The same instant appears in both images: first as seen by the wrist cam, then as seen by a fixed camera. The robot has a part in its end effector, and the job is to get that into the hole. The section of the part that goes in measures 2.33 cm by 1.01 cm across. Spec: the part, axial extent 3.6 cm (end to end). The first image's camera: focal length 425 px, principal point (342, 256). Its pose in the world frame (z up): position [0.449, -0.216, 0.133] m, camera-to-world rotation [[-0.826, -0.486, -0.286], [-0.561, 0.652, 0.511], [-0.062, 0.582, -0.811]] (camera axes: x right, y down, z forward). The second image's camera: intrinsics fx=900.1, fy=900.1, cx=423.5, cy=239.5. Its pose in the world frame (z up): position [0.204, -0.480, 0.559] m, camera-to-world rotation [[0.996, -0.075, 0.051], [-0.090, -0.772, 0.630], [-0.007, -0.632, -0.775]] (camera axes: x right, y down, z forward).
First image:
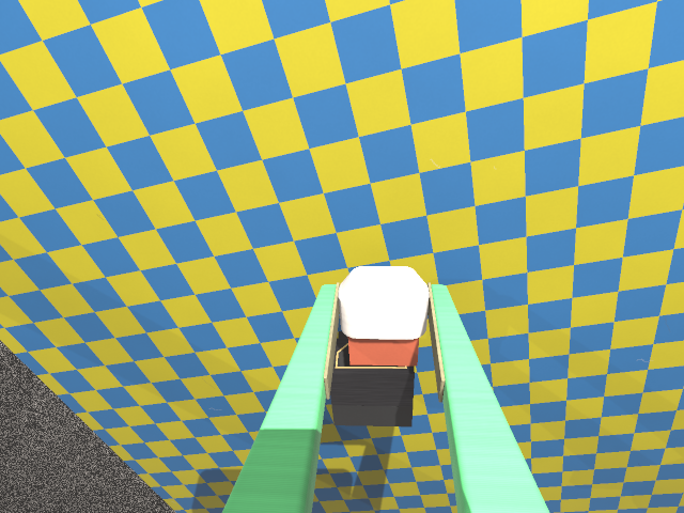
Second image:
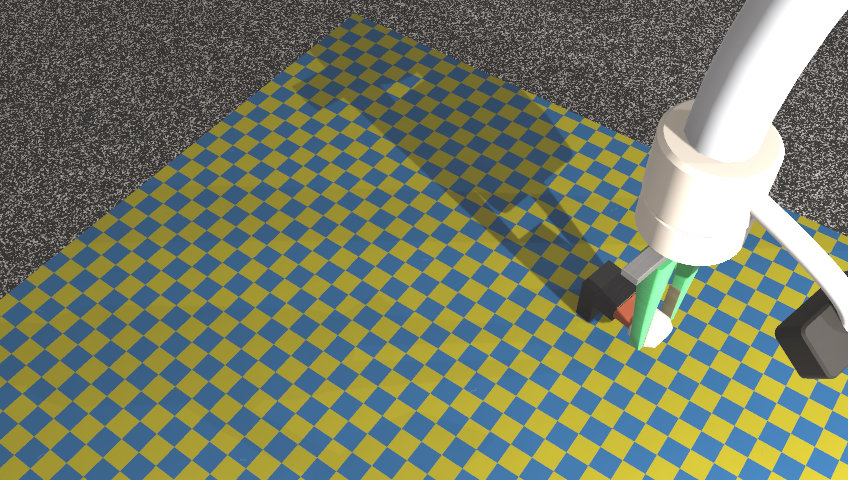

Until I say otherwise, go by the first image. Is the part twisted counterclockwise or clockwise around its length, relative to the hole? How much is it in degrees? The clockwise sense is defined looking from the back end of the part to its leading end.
clockwise, 1°
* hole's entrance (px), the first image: (370, 355)
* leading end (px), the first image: (383, 354)
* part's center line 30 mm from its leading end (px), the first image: (383, 289)
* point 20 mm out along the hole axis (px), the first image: (369, 314)
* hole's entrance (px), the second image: (627, 302)
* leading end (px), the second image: (623, 306)
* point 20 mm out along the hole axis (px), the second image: (649, 319)
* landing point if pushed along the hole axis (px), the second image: (623, 306)
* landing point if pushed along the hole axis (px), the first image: (383, 355)
